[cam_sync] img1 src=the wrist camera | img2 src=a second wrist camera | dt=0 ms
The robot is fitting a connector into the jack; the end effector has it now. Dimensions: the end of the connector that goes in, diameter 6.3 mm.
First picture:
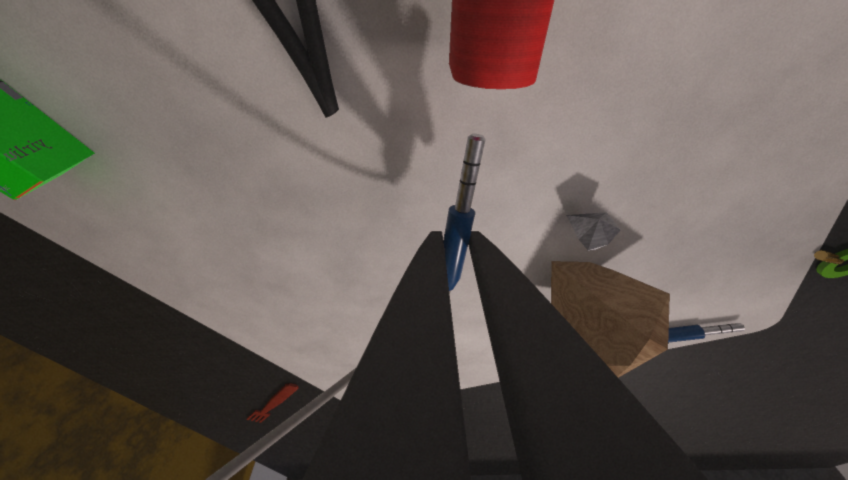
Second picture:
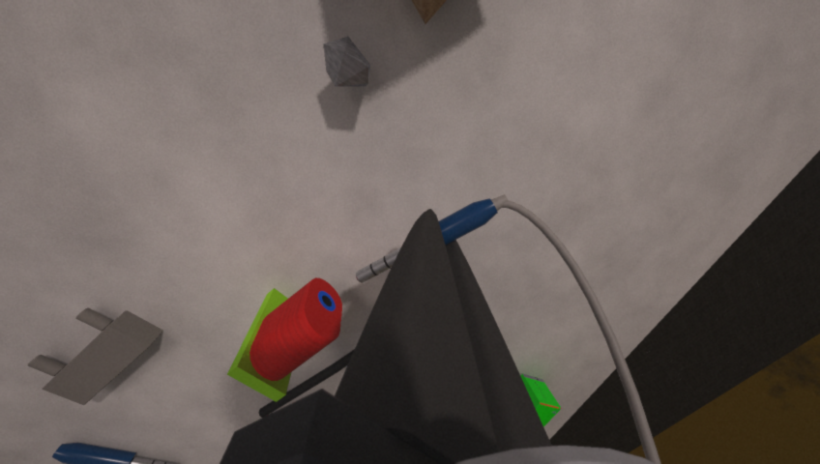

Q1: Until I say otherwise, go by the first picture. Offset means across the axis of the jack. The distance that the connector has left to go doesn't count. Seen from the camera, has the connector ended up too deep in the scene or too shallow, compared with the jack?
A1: Too shallow

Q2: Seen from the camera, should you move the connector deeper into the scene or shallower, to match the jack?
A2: Deeper

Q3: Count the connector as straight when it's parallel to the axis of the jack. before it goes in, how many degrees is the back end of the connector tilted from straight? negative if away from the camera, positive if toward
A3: +9°

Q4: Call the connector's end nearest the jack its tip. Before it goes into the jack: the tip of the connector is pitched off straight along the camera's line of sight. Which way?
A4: Away from the lens

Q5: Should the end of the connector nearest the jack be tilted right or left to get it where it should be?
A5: left

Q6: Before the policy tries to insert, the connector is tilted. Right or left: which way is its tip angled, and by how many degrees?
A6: Right, 5 degrees

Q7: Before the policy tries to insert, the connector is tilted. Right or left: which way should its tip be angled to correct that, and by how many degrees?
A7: Left, 5 degrees
